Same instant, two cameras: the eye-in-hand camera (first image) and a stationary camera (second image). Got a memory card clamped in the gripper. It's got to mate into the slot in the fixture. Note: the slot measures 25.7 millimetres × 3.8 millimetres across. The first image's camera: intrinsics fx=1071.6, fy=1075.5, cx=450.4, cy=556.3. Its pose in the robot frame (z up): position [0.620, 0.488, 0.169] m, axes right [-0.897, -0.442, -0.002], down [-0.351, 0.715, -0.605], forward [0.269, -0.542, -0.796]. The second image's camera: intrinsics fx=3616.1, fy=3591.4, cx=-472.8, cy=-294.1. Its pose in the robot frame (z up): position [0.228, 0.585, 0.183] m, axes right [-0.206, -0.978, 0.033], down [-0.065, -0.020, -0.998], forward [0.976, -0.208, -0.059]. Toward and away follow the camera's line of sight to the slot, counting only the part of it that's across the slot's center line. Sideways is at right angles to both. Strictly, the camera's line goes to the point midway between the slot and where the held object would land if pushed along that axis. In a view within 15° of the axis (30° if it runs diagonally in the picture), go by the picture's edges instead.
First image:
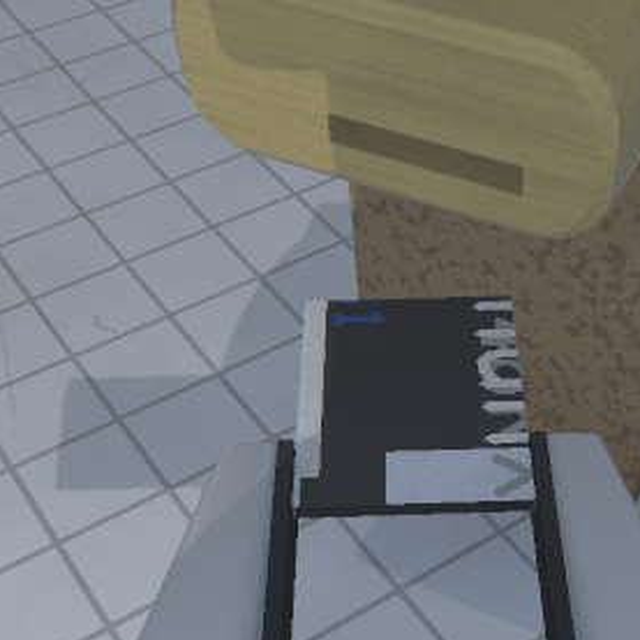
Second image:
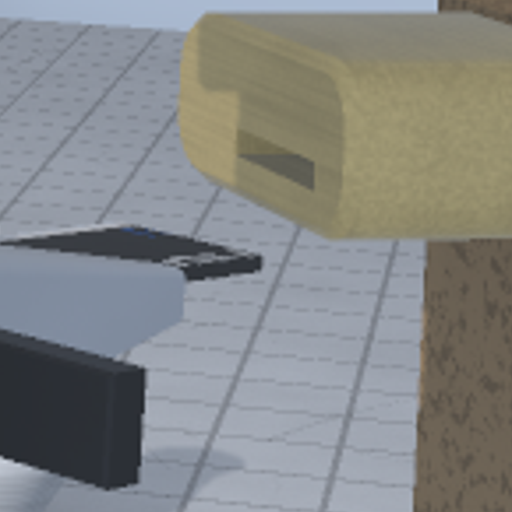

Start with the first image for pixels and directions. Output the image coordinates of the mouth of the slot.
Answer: (423, 154)
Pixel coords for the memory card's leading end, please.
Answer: (408, 304)
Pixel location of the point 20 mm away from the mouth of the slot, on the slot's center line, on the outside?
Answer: (338, 249)
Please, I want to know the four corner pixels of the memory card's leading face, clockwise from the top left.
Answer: (305, 299), (510, 294), (509, 309), (306, 314)
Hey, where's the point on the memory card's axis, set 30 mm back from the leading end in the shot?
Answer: (414, 494)
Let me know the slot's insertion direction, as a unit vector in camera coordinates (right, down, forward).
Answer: [0.44, -0.72, 0.54]
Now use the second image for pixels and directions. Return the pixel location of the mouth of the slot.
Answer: (274, 158)
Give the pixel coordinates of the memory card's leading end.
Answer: (189, 246)
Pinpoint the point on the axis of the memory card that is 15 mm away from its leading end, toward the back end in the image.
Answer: (115, 255)
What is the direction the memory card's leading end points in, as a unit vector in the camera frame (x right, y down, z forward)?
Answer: [0.76, 0.01, 0.65]
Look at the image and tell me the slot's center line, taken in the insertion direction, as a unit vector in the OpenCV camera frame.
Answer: [0.98, 0.02, 0.21]
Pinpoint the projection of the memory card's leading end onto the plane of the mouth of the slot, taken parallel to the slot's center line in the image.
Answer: (284, 244)
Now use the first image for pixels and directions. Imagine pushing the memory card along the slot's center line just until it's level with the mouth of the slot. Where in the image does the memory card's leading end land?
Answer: (457, 241)
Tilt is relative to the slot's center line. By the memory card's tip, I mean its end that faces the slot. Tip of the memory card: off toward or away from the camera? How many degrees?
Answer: Away, 18°
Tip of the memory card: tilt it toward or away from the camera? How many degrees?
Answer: Toward, 18°
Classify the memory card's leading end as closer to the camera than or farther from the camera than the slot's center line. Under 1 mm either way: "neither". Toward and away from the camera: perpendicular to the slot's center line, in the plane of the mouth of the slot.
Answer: farther
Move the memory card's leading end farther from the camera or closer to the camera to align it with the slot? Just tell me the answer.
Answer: closer
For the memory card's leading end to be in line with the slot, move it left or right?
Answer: left
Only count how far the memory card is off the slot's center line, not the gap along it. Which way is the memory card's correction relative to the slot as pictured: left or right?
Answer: Left
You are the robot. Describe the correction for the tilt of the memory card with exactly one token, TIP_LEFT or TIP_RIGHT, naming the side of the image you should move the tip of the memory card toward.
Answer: TIP_RIGHT
